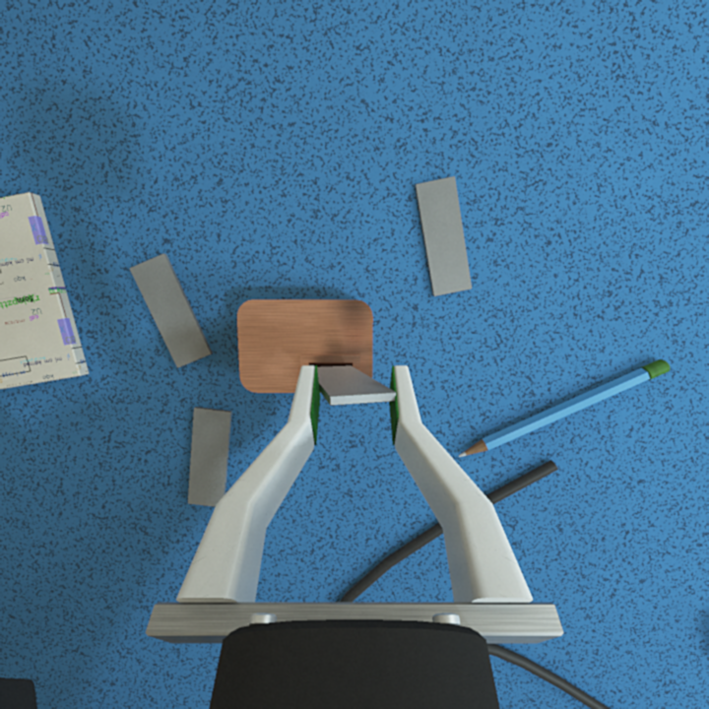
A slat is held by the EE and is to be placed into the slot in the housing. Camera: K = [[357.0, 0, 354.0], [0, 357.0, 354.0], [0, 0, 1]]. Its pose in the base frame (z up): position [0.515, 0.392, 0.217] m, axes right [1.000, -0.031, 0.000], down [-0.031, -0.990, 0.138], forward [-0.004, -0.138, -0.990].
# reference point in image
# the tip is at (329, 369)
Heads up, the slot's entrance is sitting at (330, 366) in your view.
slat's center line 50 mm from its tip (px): (353, 390)
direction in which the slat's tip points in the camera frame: [-0.25, -0.11, 0.96]
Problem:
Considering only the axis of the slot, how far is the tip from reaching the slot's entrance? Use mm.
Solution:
Can't tell exactly from nearly end-on: probably 0 to 15 mm. A side view would settle it.
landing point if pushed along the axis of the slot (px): (330, 366)
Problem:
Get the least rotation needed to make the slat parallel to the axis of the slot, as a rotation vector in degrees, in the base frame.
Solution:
[1, -14, 0]
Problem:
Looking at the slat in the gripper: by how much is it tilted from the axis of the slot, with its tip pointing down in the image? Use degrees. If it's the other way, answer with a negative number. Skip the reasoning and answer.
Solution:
+1.5
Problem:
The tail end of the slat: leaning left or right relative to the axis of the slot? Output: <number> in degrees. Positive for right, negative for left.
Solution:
+14.2
